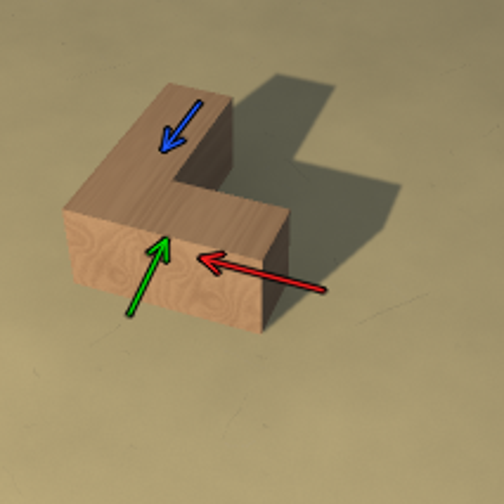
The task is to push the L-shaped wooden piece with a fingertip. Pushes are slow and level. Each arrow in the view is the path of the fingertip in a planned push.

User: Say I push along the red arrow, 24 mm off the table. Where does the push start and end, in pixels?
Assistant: From [323, 290] to [201, 258]

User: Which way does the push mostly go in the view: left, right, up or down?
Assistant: left

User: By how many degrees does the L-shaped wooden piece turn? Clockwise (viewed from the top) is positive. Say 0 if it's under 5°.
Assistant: 20
